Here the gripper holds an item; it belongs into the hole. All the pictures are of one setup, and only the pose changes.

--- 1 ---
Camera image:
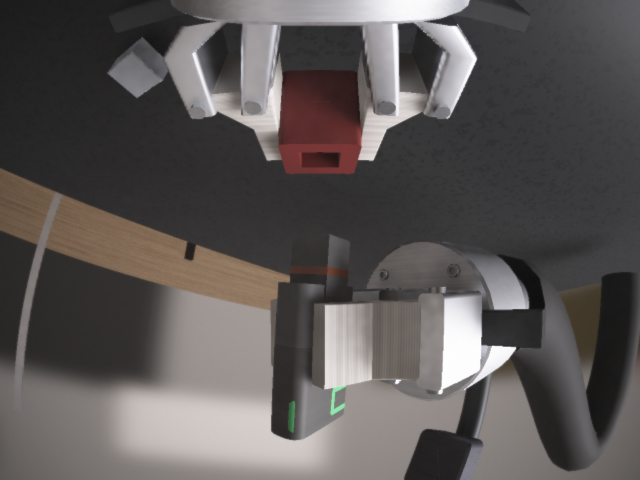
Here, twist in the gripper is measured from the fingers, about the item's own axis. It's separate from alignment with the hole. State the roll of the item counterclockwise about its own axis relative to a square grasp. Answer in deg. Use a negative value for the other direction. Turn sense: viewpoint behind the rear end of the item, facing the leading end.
-22
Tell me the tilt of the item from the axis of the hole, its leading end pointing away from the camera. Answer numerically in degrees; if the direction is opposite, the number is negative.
0
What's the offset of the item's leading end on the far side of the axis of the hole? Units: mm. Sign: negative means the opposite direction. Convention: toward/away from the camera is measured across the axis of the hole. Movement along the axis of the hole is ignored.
-1.9
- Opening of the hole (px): (320, 160)
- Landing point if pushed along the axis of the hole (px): (322, 158)
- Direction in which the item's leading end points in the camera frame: [0.06, -0.99, 0.15]

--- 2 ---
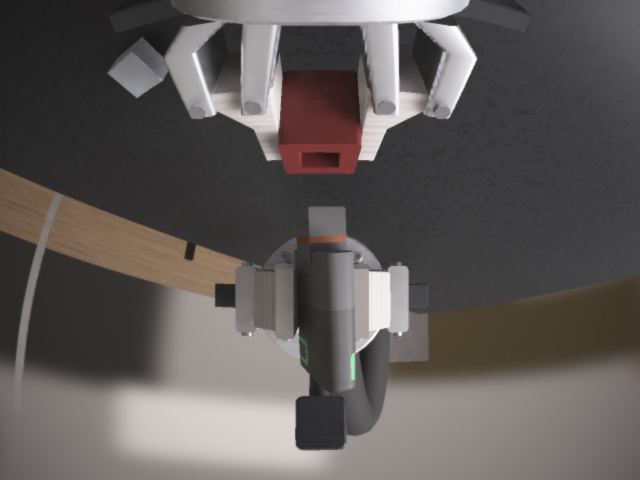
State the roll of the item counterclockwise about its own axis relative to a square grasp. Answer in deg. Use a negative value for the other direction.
-22
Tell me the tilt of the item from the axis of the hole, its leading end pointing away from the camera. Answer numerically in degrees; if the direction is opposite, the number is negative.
-10
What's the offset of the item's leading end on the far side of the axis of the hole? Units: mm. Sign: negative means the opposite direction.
+4.3
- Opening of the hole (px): (320, 160)
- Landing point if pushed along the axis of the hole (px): (319, 165)
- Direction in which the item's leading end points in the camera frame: [-0.04, -1.00, -0.02]

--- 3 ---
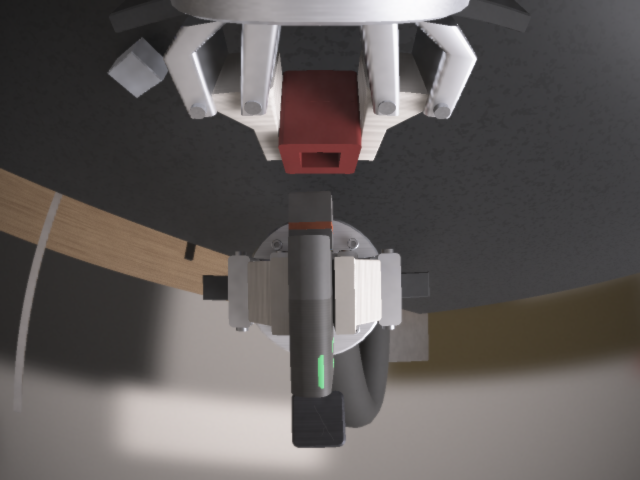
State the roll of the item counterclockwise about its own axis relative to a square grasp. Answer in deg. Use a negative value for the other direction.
+4
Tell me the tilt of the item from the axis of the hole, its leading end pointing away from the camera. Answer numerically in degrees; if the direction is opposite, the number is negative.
-2
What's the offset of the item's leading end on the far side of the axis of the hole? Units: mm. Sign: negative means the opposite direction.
-1.0
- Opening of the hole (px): (320, 160)
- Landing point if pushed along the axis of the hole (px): (311, 159)
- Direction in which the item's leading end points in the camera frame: [-0.02, -0.99, 0.11]

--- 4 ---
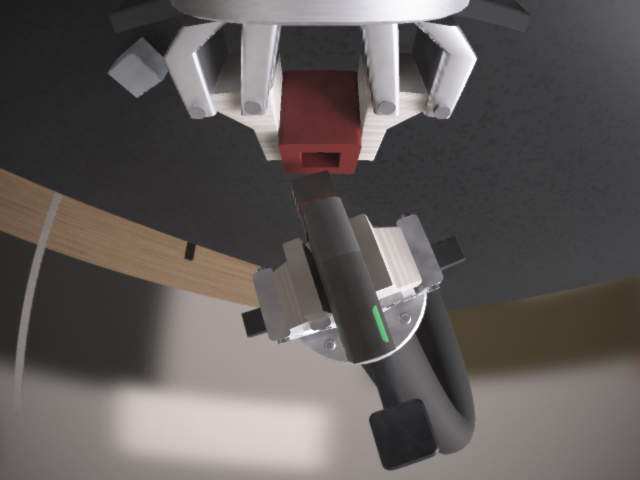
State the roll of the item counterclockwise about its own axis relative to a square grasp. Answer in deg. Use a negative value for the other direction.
-10
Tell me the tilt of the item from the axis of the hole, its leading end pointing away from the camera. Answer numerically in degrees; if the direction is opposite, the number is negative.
+12
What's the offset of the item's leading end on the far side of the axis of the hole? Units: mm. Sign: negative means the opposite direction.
+4.0
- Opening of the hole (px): (320, 160)
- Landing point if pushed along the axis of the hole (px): (309, 165)
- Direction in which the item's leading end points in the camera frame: [-0.30, -0.89, 0.33]

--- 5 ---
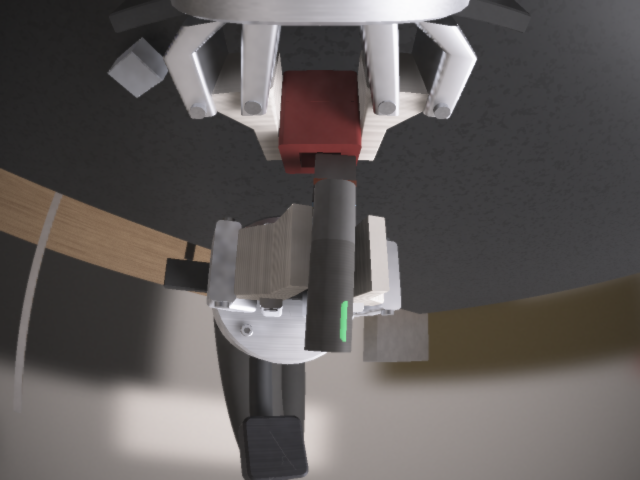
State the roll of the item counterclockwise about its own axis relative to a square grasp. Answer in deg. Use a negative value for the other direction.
+19
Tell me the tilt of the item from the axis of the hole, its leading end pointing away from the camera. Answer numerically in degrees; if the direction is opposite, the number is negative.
+10
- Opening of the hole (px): (320, 160)
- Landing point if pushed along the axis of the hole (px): (334, 160)
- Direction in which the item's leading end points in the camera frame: [0.06, -0.95, 0.32]

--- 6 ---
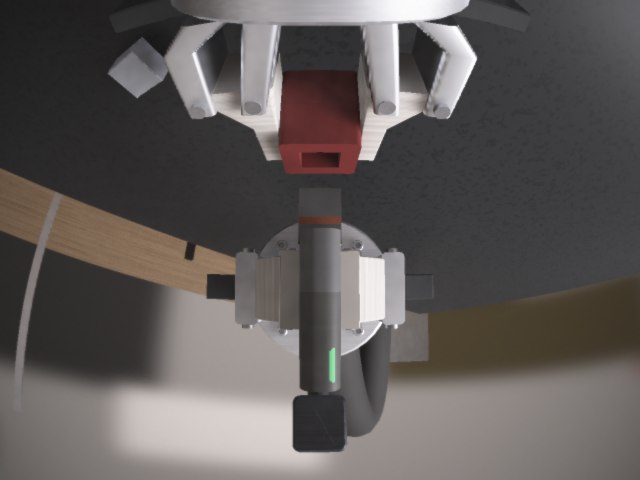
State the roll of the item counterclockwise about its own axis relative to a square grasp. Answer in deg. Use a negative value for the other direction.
0
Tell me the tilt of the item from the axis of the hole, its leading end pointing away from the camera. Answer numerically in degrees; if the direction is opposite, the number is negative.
0
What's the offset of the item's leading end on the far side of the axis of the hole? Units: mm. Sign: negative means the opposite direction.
0.0
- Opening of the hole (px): (320, 160)
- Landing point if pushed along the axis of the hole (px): (320, 160)
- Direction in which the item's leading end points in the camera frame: [0.00, -0.99, 0.14]

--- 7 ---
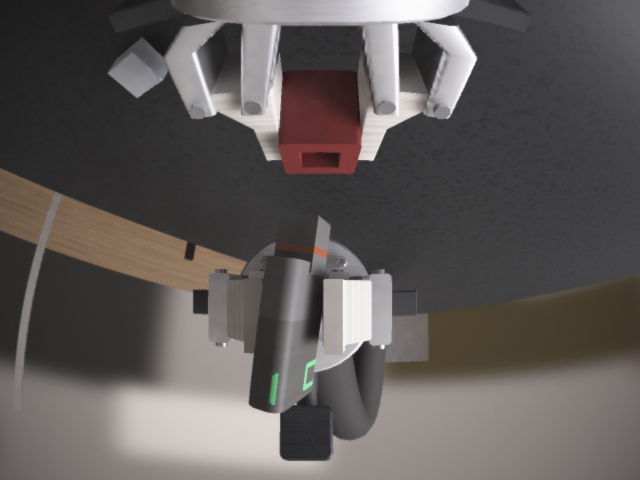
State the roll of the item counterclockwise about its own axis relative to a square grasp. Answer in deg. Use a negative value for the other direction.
+18
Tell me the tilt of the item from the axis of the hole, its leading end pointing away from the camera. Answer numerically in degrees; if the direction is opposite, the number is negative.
0
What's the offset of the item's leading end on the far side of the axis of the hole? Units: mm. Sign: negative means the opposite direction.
+1.7
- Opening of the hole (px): (320, 160)
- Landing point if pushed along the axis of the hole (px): (307, 162)
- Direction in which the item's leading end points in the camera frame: [0.13, -0.98, 0.15]

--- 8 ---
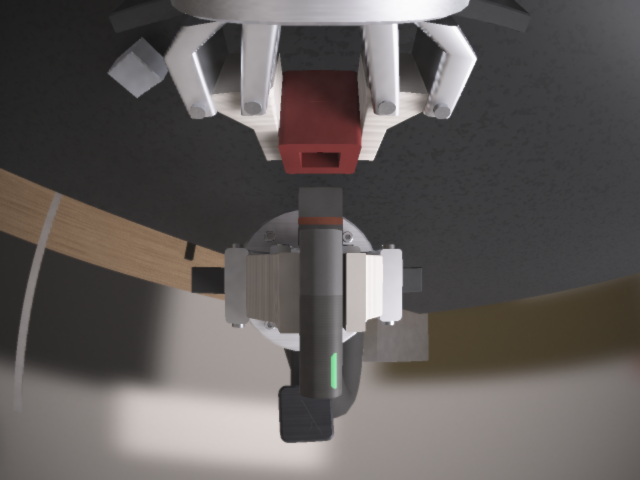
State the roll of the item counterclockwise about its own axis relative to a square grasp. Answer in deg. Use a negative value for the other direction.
+5
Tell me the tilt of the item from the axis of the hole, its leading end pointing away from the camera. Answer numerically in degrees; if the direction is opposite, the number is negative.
0
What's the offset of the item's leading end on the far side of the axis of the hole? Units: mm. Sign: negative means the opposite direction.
-2.7
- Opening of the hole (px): (320, 160)
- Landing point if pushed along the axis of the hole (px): (320, 157)
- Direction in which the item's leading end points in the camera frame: [0.00, -0.99, 0.14]
